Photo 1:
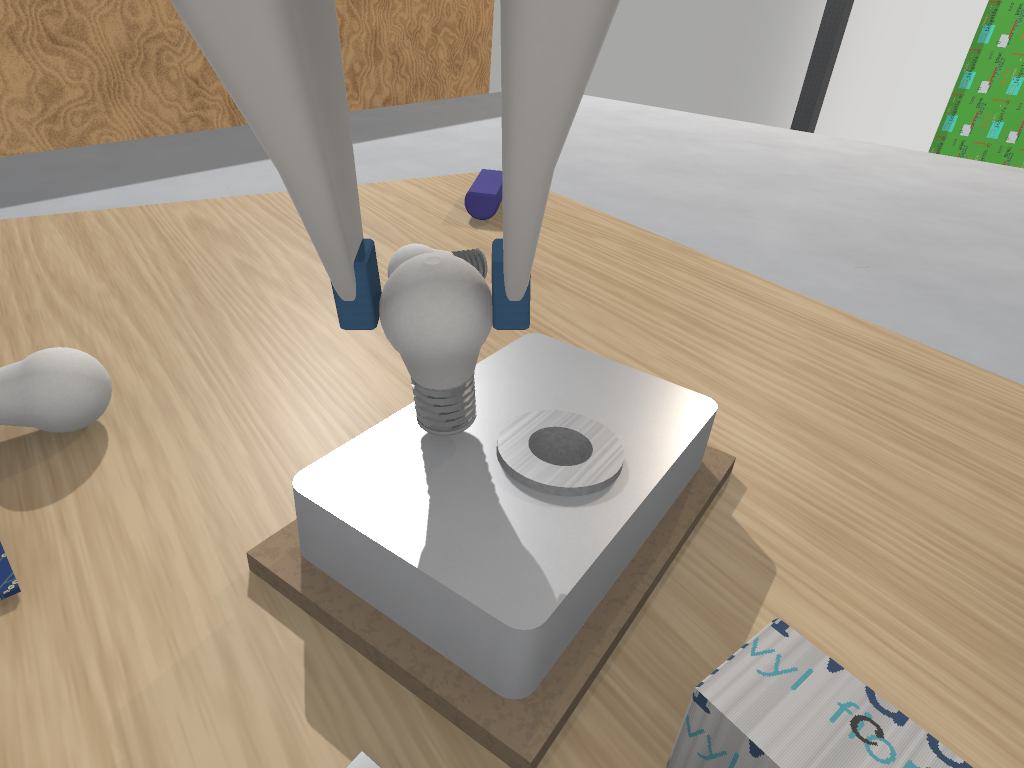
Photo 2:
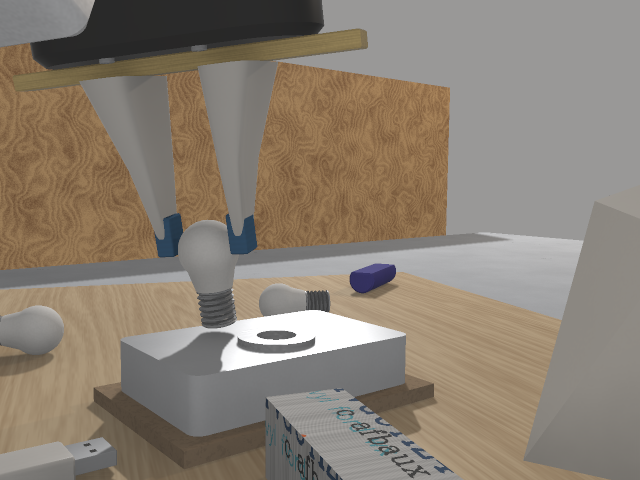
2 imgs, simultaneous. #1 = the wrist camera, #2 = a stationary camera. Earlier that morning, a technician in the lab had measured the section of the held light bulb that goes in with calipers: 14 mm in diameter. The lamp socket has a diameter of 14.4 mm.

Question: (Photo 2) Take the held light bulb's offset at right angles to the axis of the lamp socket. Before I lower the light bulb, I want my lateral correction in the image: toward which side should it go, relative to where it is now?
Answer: The right.

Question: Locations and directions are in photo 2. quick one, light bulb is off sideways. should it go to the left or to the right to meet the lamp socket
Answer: to the right

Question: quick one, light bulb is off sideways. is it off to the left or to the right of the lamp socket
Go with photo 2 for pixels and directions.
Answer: to the left

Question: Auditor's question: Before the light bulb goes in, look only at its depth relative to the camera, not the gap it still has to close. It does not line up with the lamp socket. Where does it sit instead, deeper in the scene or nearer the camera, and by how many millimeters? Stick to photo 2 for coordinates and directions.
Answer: Deeper in the scene, 16.4 mm

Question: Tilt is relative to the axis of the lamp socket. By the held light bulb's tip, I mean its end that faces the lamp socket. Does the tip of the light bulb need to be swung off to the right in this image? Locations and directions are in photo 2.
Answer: No.

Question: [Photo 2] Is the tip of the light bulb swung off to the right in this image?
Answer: Yes.

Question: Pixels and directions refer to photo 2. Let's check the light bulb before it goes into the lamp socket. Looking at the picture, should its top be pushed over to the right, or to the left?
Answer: Right

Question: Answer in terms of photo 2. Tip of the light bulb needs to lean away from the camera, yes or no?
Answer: No
